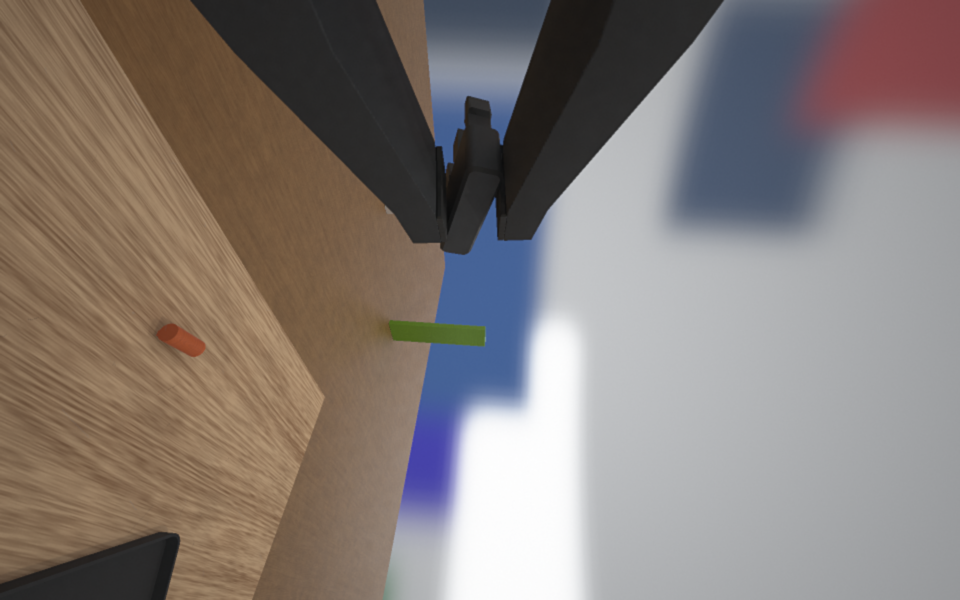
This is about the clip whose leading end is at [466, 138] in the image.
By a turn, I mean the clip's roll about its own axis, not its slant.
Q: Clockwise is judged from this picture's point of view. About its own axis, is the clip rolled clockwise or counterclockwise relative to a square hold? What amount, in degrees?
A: clockwise, 17.0°

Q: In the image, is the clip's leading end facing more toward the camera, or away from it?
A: away
